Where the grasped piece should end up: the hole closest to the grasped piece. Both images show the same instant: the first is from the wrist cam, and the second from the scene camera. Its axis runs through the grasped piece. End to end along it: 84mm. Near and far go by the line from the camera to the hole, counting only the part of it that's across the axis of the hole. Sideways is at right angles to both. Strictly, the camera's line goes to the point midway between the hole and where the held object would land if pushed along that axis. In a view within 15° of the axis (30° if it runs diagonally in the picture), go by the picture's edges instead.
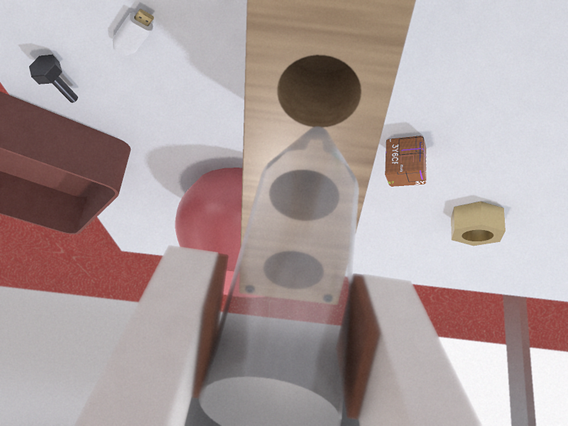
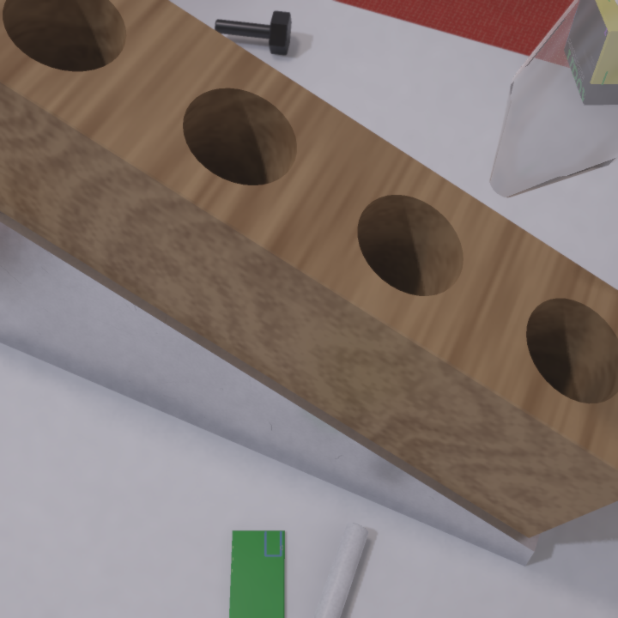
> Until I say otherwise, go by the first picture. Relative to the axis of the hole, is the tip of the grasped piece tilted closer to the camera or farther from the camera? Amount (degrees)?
Farther, 0.4°
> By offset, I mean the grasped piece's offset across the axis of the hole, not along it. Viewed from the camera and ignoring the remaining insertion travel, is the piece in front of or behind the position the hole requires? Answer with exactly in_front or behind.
in_front
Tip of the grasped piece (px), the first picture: x=318, y=135
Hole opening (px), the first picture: x=318, y=93
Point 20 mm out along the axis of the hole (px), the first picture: x=316, y=128
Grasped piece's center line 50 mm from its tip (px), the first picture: x=294, y=268
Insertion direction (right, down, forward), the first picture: [0.09, -0.71, 0.70]
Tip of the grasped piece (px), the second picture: x=502, y=185
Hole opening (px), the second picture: x=411, y=244
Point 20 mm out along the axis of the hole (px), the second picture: x=449, y=199
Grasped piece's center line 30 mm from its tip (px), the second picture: x=589, y=90
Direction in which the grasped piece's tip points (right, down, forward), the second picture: [-0.37, 0.48, 0.80]
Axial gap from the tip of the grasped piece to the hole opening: 3.25 cm
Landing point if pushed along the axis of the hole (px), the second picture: x=433, y=259
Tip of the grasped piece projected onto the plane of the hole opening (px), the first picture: x=322, y=76
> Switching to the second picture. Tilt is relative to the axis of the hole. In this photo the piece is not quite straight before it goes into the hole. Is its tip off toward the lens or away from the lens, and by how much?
Toward the lens, 3.5°
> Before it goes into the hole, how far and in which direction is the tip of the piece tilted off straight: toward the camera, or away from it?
3.5° toward the camera
